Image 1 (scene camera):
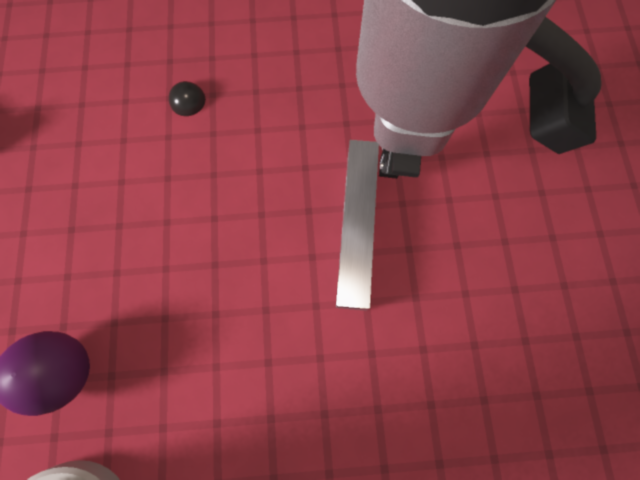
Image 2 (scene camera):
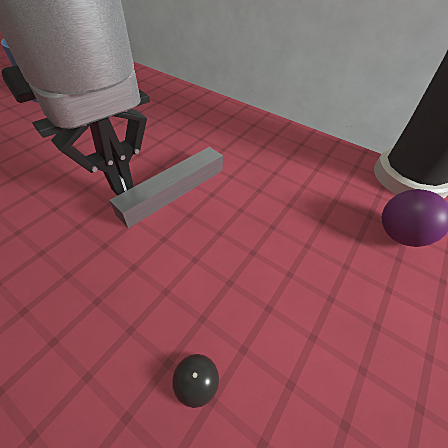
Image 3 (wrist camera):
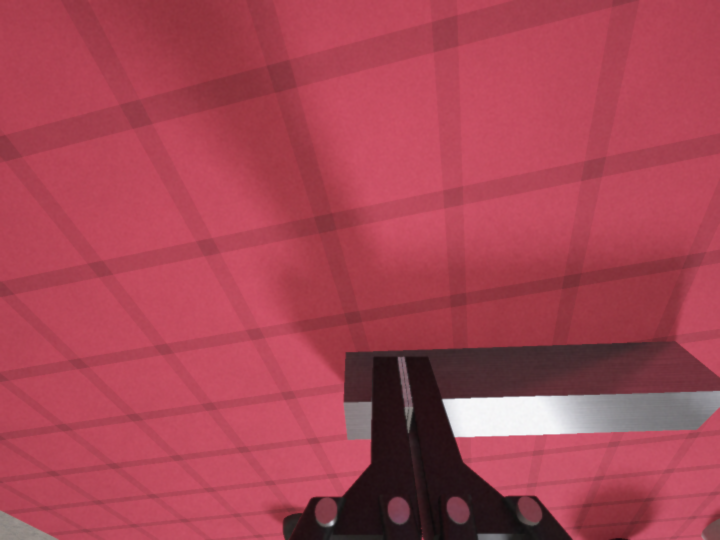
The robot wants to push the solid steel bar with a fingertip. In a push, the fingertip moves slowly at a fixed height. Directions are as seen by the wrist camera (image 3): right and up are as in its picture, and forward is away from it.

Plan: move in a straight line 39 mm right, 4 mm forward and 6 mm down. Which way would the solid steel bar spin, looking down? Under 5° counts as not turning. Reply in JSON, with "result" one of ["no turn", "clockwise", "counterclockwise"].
{"result": "no turn"}
